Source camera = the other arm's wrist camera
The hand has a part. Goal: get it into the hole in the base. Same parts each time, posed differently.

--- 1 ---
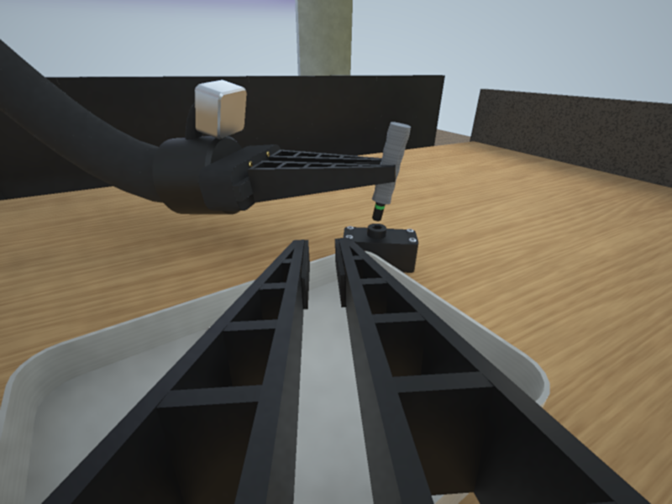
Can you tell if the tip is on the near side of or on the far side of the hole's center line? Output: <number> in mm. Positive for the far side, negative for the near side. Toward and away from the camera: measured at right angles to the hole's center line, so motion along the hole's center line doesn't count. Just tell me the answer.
1.1
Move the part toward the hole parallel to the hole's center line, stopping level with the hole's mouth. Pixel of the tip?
(375, 226)

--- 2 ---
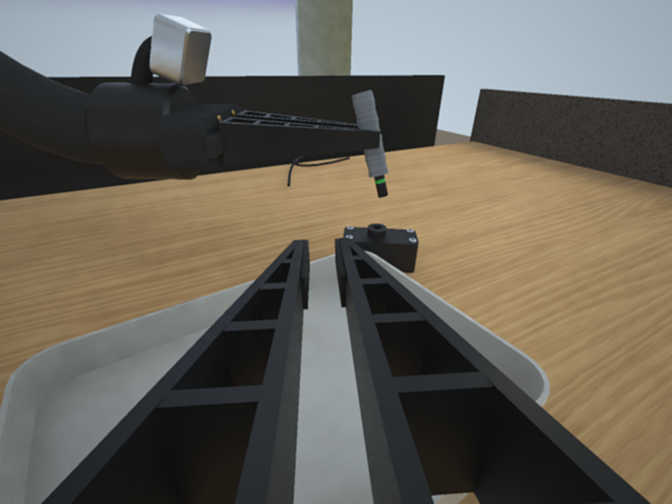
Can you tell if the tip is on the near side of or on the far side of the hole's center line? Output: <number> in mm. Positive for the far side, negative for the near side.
-2.5
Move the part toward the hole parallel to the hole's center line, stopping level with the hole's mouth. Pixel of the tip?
(380, 228)

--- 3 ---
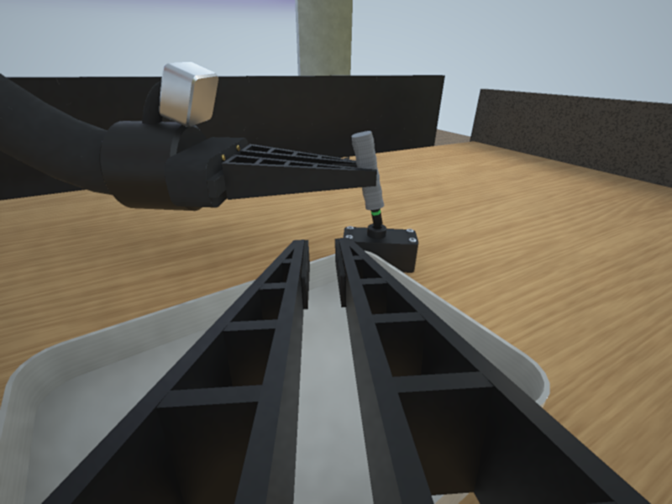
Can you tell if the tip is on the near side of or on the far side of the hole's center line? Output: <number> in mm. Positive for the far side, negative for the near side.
2.7
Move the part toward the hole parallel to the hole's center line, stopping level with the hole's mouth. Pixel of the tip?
(378, 225)

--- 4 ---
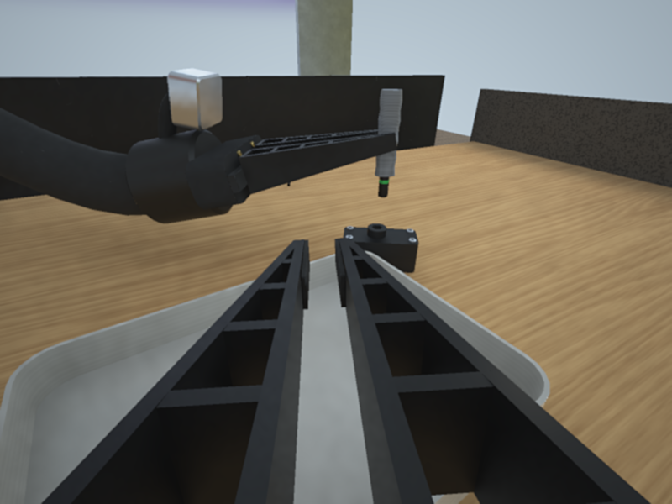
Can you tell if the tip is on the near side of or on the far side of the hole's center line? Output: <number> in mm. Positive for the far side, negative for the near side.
-0.1
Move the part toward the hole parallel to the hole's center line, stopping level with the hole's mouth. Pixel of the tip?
(380, 227)

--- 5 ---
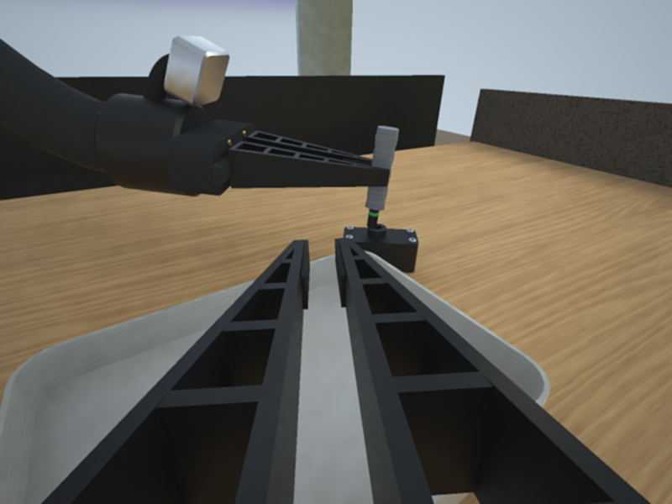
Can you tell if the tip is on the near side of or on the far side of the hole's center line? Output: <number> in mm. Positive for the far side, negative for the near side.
-11.0
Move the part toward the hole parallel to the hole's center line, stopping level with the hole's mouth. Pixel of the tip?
(371, 232)
